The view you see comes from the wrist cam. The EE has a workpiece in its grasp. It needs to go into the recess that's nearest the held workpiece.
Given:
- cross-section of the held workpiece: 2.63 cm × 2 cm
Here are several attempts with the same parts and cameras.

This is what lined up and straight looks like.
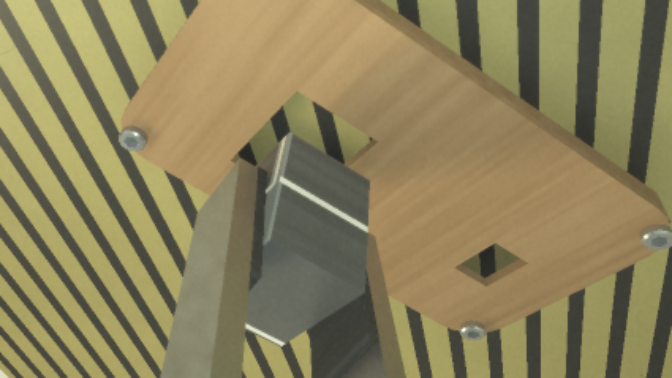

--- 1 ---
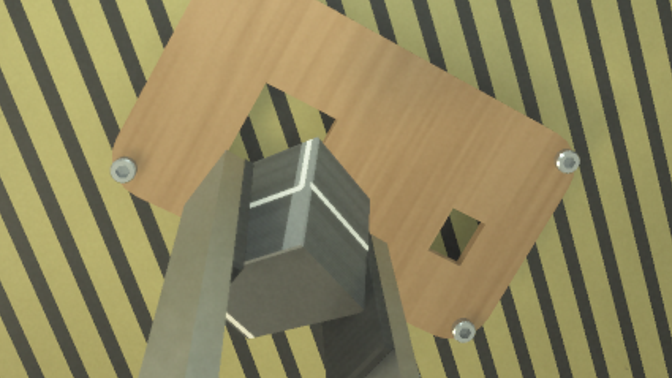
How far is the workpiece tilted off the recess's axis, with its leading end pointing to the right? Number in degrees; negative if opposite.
17

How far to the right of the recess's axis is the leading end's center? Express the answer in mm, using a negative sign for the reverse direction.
1.9

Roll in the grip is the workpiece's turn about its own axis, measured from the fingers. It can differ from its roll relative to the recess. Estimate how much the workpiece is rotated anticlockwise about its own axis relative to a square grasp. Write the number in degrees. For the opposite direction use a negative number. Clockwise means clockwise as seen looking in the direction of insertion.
-21

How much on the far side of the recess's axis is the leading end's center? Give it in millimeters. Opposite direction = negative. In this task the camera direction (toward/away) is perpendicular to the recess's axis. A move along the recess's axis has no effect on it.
-2.0

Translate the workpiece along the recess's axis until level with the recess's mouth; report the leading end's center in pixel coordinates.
[282, 138]

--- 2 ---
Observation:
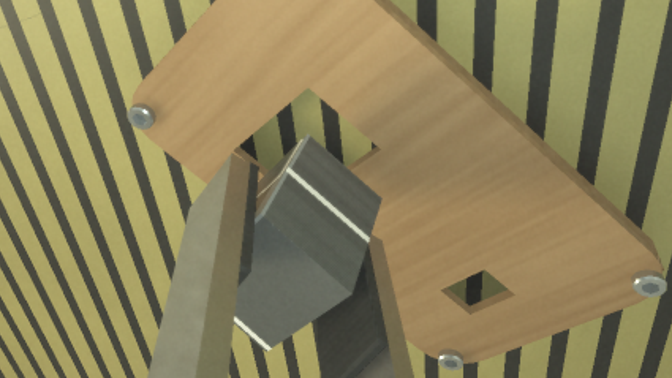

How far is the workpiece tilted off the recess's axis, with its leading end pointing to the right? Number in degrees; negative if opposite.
8

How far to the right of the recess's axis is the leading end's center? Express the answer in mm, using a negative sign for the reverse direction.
3.8

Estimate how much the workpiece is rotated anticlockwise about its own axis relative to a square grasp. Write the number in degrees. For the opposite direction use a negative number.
0

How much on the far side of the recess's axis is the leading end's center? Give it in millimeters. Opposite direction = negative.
1.4

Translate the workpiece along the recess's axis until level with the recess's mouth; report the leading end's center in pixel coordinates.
[318, 159]

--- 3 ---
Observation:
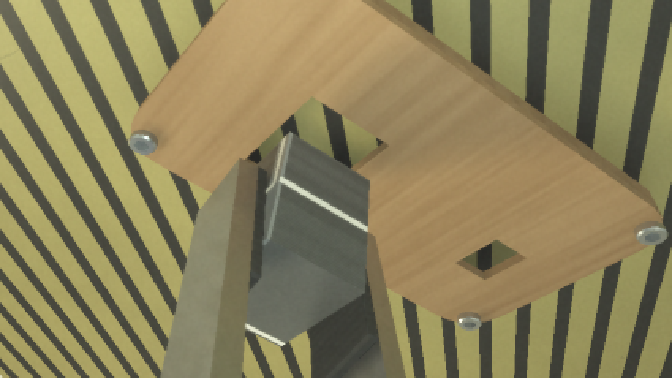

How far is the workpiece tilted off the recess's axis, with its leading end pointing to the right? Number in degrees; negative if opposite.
2

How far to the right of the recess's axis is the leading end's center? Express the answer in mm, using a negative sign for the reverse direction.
-3.2

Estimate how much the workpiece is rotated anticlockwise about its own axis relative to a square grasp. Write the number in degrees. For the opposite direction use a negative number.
0

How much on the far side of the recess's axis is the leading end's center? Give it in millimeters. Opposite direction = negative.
-2.0

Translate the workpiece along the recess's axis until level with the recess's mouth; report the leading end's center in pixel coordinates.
[299, 147]
